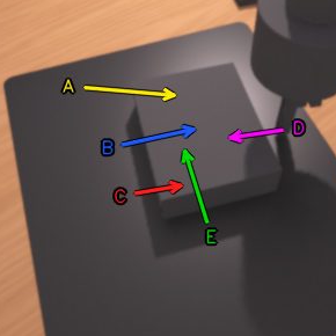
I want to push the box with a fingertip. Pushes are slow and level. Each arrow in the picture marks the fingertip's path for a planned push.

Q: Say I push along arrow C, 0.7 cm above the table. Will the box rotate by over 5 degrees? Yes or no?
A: Yes
